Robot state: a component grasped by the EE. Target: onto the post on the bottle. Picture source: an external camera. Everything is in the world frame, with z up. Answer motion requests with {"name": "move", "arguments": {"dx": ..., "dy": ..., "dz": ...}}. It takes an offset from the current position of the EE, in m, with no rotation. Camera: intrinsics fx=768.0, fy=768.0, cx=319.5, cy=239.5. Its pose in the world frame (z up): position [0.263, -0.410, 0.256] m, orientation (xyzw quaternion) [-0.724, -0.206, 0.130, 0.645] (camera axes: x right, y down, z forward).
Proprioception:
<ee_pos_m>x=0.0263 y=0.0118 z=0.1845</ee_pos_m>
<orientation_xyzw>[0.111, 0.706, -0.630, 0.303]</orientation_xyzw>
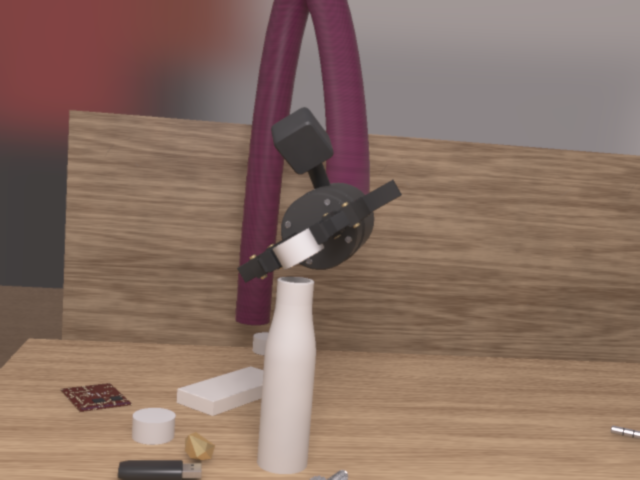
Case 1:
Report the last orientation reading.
[0.111, 0.706, -0.630, 0.303]
